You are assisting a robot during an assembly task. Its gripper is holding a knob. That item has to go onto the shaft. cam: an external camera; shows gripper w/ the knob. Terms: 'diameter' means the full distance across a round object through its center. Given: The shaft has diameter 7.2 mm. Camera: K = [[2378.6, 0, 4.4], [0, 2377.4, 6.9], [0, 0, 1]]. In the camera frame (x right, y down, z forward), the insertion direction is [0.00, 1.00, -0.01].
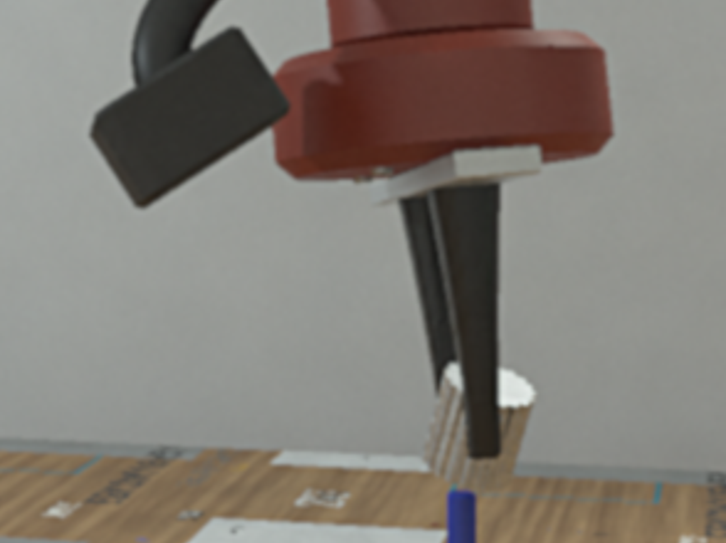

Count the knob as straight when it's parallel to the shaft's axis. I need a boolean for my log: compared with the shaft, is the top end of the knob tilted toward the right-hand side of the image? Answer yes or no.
yes

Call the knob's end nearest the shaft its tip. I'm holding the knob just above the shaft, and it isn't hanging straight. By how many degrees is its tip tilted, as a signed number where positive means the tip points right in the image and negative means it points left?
-14°

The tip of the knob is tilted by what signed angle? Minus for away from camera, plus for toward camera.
-17°

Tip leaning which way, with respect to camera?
Away from the camera.

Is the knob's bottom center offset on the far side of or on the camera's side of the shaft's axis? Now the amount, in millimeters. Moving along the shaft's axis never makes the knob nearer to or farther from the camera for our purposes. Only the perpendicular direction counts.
Unclear from this view: somewhere between 8.0 mm to the camera's side and 6.0 mm to the far side. A closer look or another angle would help.
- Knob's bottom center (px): (466, 468)
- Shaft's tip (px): (461, 491)
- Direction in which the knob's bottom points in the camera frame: [-0.18, 0.93, 0.31]
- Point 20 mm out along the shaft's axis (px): (460, 410)
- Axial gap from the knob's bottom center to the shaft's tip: 6.4 mm
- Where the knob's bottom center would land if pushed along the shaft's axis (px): (466, 494)
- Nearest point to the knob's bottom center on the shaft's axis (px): (461, 465)
